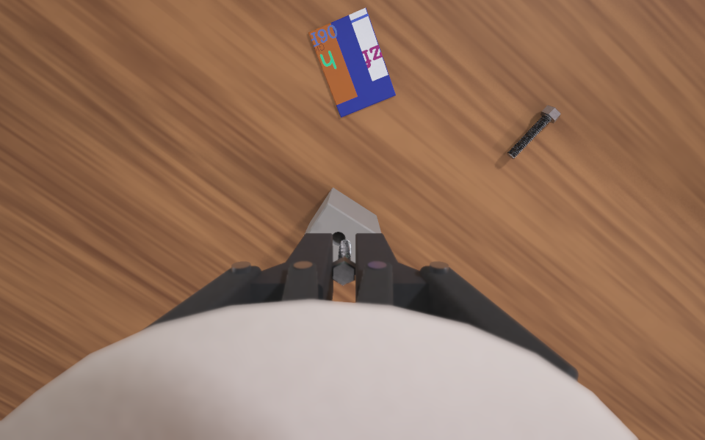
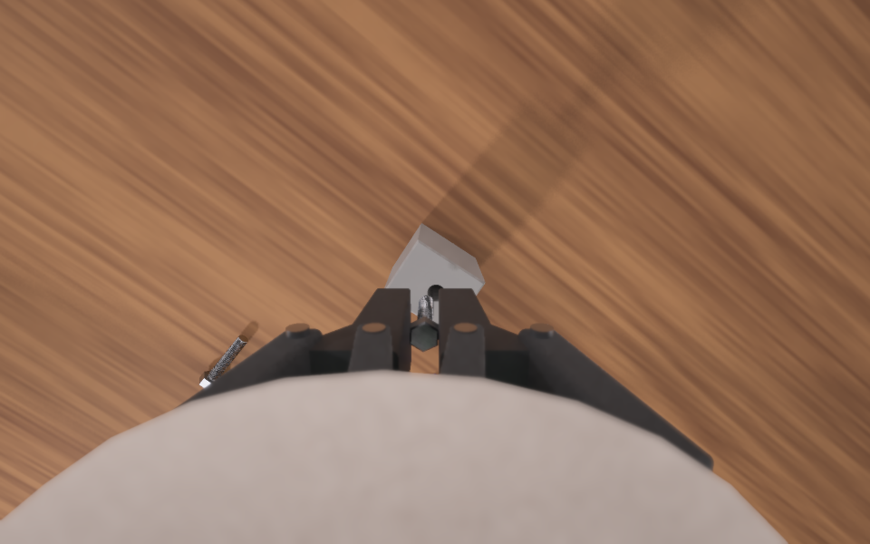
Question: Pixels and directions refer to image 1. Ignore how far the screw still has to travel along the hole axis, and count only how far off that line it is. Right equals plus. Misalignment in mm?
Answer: 3.2 mm

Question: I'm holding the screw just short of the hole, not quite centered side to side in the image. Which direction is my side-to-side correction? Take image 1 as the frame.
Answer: Leftward.
